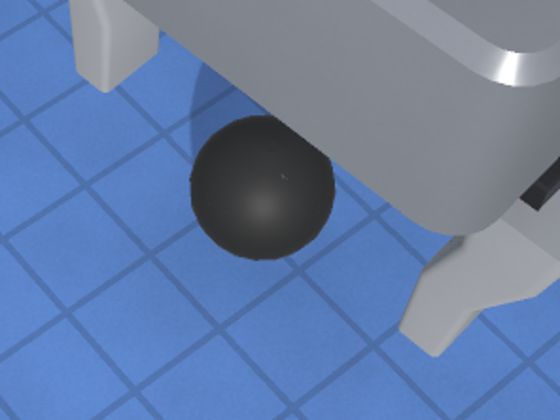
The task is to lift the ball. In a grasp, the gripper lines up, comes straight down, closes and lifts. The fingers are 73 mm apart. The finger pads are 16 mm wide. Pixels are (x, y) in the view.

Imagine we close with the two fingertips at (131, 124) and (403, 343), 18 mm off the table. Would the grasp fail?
No.
